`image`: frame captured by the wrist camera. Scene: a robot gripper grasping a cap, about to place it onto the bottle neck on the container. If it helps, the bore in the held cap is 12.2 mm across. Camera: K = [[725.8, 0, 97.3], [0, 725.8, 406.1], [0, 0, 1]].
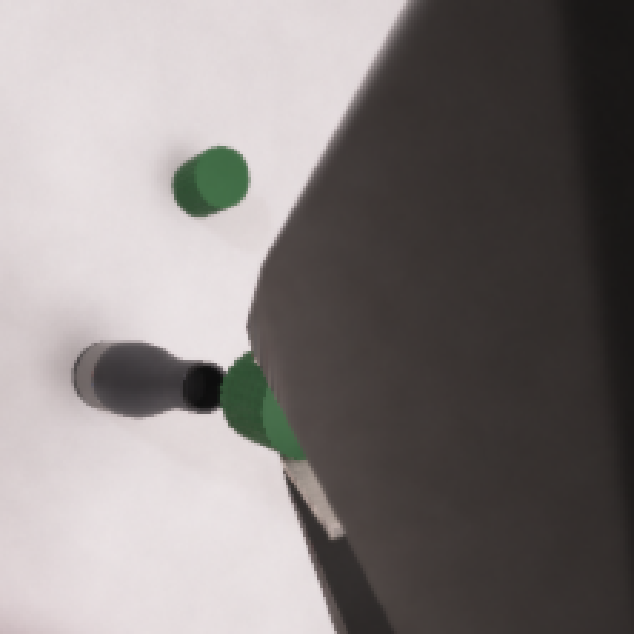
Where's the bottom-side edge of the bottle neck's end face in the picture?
(202, 414)
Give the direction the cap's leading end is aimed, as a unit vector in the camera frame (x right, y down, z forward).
[-0.27, -0.16, 0.95]
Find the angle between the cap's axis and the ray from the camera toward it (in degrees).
30
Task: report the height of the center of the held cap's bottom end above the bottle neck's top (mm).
19.3
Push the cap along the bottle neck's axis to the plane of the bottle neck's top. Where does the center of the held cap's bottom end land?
(213, 388)
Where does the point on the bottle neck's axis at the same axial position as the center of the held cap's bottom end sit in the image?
(254, 393)
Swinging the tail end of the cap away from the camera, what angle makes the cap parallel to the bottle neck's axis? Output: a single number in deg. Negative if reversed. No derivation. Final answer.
2
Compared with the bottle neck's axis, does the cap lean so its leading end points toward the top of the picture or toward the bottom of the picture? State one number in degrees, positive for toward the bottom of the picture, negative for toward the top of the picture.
-5
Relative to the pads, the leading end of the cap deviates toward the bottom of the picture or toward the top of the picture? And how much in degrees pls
Can't tell exactly from this view: somewhere between 9 deg up and 24 deg down. I'd look again from closer, or from another side.
